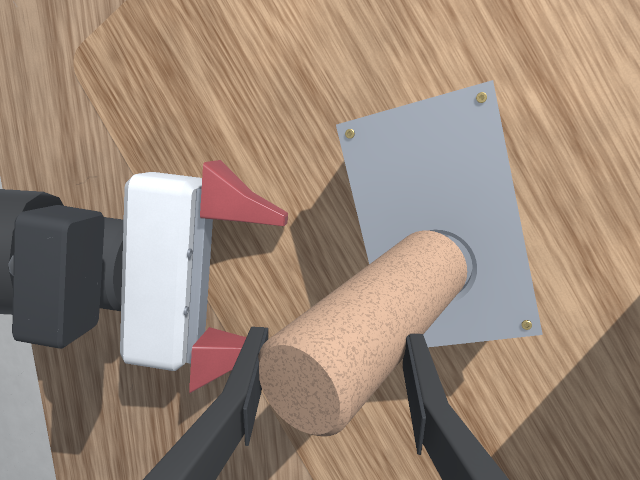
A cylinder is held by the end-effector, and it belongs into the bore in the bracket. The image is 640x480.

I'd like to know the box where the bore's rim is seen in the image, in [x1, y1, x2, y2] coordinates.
[401, 234, 472, 300]
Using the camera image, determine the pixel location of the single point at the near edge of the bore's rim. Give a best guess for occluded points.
(447, 236)
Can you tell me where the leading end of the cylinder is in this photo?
(431, 264)
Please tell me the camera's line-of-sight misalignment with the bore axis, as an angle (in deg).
16
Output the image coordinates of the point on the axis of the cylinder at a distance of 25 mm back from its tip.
(406, 288)
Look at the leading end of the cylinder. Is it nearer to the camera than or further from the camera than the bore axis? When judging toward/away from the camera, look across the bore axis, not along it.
Nearer
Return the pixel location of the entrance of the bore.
(436, 267)
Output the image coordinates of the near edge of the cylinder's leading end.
(440, 236)
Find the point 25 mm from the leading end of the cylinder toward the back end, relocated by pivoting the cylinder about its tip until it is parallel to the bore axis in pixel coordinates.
(425, 282)
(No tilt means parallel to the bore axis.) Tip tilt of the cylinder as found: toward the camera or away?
As found, the tip is tilted 12° toward the camera.
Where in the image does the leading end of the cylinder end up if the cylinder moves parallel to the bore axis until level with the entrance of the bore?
(436, 253)
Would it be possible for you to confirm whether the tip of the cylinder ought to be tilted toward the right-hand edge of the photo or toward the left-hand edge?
It ought to be tilted toward the left-hand edge.
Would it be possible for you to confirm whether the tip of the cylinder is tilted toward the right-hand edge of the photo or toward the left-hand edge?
It is tilted toward the right-hand edge.
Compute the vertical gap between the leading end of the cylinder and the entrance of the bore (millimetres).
19.4
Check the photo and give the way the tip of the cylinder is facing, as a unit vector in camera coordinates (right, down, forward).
[0.55, -0.32, 0.77]
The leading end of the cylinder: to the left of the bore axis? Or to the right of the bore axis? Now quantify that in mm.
2.2 mm left
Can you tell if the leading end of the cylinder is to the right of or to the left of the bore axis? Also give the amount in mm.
2.2 mm left
